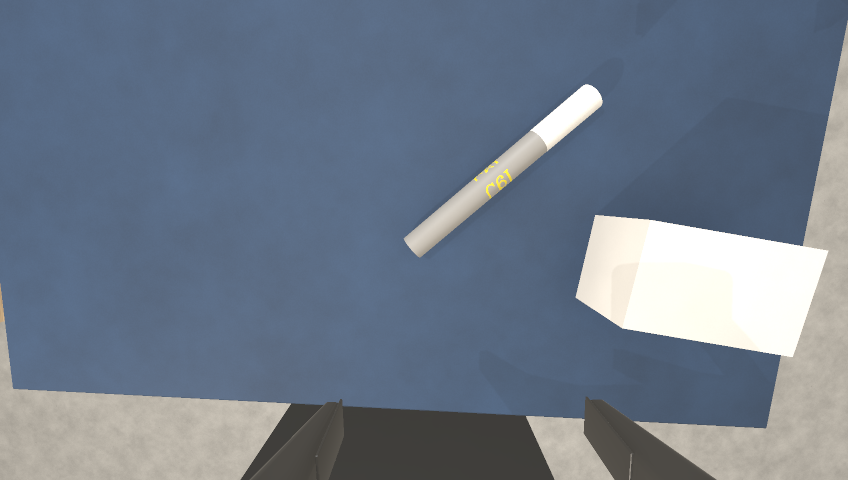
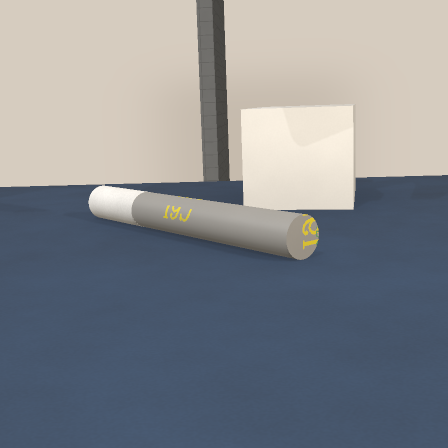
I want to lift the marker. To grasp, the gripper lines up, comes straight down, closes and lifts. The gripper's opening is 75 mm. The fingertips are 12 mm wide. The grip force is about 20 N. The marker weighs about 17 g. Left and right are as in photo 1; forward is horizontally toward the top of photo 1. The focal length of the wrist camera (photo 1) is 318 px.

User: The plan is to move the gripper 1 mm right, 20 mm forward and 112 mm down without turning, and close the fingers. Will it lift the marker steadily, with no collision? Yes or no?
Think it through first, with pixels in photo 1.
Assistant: Open fingertips: (388, 272) and (503, 270)
Their height above the table: 3 mm
Way in: clear.
Between the pads: nothing. They close 5 mm to the side of it.
Answer: No

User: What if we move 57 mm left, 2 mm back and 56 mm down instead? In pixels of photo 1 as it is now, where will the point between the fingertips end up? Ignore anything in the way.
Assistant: (334, 342)

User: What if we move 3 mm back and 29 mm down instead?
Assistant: (455, 373)

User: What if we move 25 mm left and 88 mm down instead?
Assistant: (404, 314)

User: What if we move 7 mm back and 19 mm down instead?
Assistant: (457, 400)

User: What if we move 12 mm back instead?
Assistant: (462, 450)

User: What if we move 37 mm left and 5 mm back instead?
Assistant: (344, 430)
